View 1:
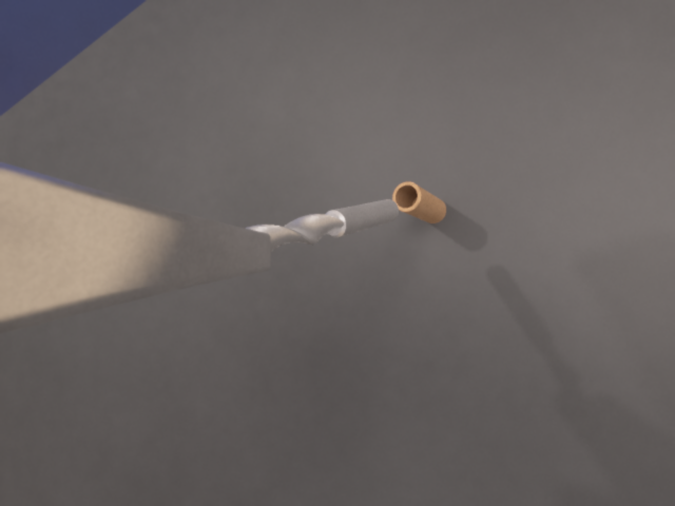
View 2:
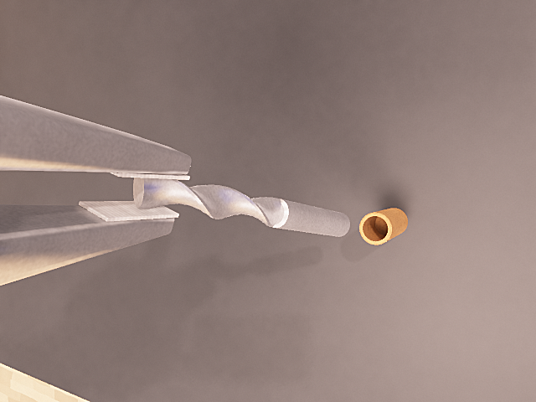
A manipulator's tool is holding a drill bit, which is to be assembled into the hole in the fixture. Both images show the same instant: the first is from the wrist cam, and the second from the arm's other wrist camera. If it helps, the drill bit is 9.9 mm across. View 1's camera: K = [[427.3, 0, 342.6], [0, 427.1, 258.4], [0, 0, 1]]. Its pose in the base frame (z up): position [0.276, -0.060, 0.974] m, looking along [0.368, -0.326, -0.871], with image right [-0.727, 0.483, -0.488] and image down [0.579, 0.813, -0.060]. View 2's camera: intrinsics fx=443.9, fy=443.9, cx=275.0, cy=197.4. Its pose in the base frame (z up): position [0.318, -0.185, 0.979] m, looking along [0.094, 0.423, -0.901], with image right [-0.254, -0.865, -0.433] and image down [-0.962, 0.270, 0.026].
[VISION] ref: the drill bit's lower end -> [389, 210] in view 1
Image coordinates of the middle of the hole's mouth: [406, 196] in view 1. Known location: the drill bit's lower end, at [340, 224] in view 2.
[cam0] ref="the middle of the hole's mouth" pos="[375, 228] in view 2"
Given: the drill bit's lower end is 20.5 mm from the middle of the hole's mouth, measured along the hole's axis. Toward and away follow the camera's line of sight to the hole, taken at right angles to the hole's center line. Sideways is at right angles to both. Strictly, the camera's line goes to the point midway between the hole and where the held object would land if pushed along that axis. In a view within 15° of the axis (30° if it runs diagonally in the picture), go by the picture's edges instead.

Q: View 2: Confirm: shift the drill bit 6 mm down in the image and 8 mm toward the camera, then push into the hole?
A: Not yet. Swing the drill bit's tail end 13° down in the image and 9° toward the camera, pivoting on its leading end. Then make that move, and push it straight in.
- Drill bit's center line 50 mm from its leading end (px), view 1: [321, 227]
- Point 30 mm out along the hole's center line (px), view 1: [380, 183]
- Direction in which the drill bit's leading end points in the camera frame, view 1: [0.55, -0.21, 0.81]
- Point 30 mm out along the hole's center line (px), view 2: [357, 235]
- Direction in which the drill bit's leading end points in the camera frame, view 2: [0.62, 0.14, 0.77]
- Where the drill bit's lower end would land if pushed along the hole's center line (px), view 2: [354, 221]
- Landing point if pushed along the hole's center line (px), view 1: [406, 217]
